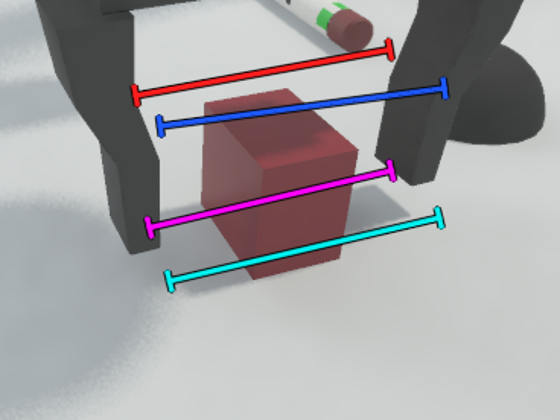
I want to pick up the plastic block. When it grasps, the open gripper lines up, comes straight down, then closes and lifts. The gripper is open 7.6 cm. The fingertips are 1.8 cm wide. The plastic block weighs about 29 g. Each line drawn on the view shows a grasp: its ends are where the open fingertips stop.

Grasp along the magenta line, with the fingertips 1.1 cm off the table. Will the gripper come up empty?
No.
